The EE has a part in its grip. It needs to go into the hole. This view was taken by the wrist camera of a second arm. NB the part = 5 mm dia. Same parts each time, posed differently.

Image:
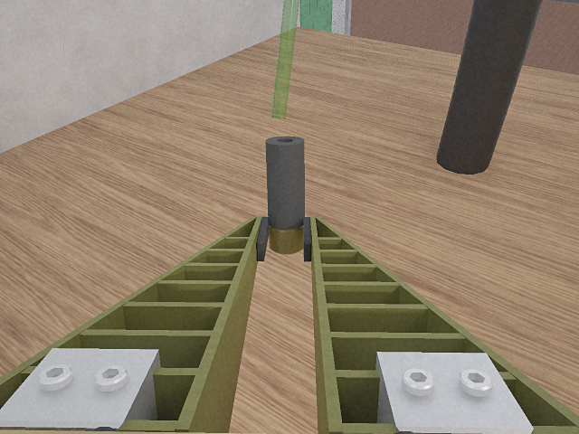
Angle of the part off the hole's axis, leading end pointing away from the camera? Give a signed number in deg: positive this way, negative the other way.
-2.8

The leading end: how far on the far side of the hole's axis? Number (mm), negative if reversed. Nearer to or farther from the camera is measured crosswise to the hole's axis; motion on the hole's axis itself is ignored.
-0.3

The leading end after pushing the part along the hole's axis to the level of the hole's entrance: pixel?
(278,140)

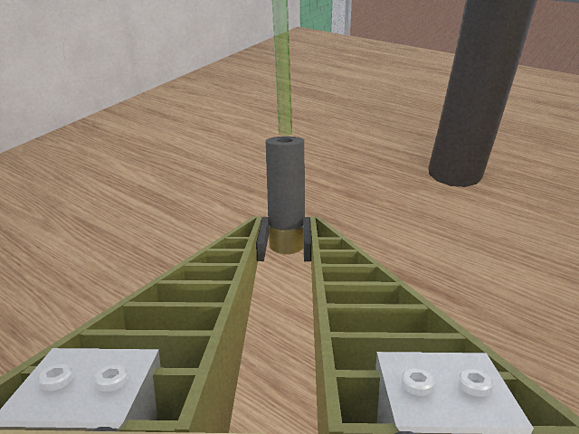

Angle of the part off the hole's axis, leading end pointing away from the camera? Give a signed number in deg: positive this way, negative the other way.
4.0

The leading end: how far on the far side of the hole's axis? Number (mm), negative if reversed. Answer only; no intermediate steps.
3.3

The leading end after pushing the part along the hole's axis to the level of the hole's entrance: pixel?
(285,138)

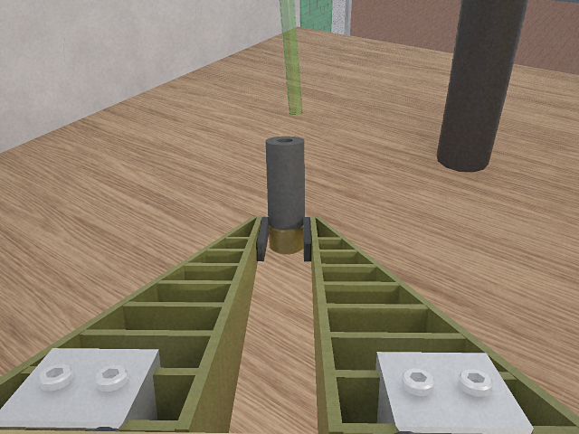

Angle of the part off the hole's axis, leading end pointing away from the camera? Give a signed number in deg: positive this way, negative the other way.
-0.2

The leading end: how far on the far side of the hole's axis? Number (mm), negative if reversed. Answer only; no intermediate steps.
7.4

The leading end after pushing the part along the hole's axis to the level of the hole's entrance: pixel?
(296,135)

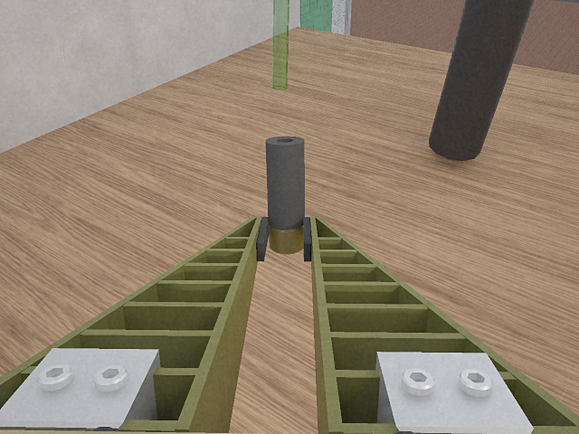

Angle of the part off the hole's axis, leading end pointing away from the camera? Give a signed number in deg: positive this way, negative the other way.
6.4

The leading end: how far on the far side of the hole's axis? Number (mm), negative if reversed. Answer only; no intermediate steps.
-0.9

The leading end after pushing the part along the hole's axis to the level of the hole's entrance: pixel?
(280,141)

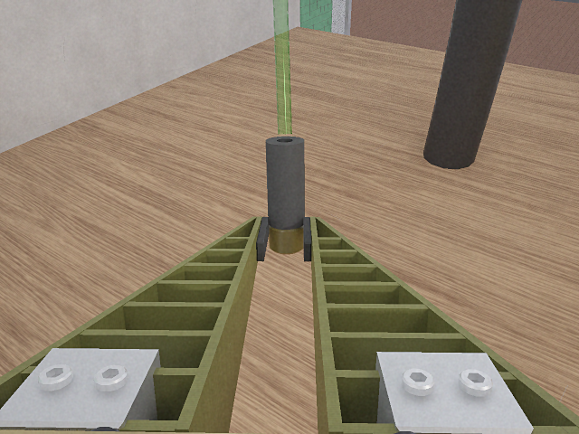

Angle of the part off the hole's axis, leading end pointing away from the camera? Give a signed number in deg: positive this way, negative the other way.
-9.9

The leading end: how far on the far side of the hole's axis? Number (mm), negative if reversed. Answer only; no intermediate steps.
0.2

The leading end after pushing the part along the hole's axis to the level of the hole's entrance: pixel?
(285,140)

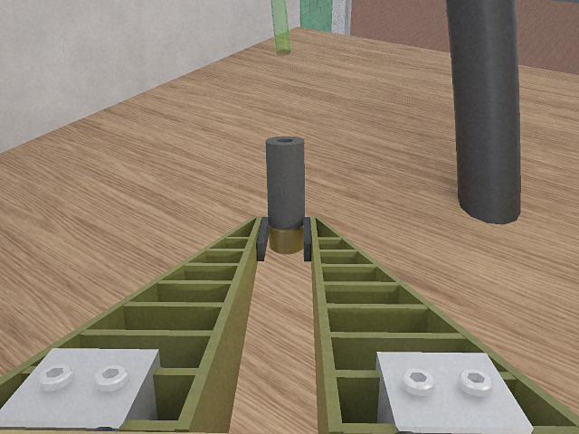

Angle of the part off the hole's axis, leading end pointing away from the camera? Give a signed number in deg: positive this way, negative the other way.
-29.4

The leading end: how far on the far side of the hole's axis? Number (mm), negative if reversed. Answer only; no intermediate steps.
0.0

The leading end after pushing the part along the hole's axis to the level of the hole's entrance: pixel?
(284,140)
